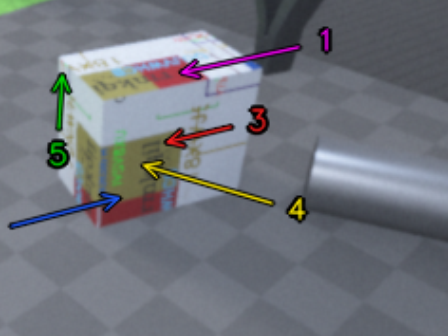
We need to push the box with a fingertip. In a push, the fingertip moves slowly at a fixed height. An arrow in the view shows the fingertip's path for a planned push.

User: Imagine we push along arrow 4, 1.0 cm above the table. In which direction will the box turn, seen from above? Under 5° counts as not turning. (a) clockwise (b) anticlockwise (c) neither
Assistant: b
